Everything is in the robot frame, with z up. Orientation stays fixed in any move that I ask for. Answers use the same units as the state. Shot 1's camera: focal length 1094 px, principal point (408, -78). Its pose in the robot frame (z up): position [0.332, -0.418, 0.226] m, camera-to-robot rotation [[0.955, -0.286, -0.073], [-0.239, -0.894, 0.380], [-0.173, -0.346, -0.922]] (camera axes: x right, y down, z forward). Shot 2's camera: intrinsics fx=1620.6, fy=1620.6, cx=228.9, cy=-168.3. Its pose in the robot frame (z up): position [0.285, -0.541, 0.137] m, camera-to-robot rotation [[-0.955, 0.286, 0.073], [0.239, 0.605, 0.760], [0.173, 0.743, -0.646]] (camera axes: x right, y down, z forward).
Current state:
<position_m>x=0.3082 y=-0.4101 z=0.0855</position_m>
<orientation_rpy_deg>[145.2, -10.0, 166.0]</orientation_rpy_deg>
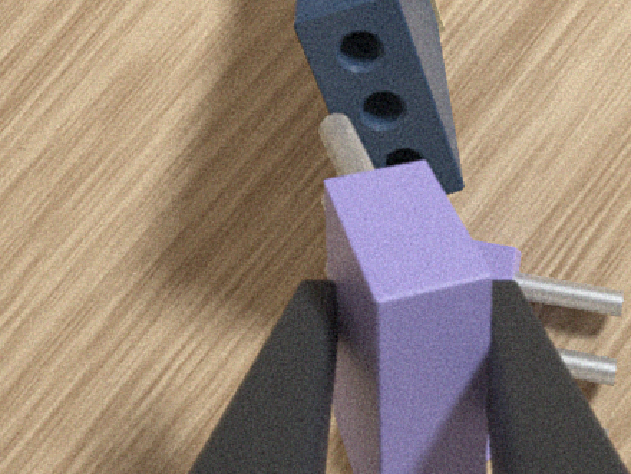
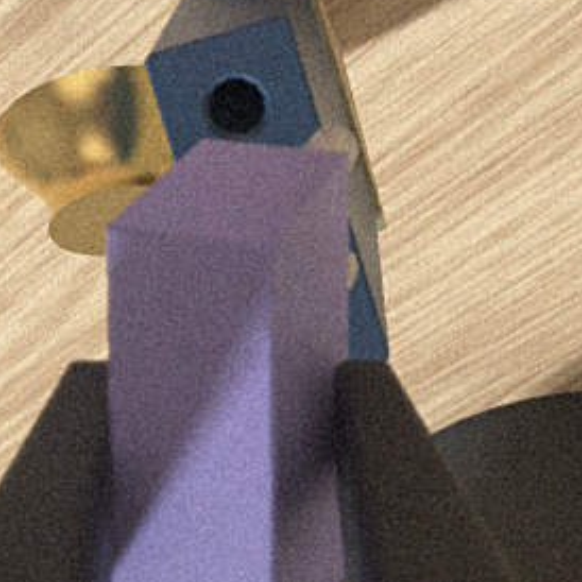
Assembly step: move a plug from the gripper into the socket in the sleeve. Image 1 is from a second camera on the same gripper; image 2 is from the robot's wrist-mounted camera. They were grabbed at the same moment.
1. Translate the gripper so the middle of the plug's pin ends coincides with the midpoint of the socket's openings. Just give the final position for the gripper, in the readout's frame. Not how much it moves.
x=0.3155 y=-0.3958 z=0.0703
